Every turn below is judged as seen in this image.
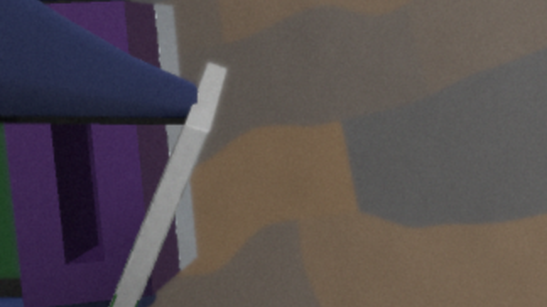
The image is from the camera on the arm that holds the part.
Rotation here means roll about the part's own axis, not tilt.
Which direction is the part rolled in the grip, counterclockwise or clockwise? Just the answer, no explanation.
Clockwise
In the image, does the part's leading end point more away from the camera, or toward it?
Away
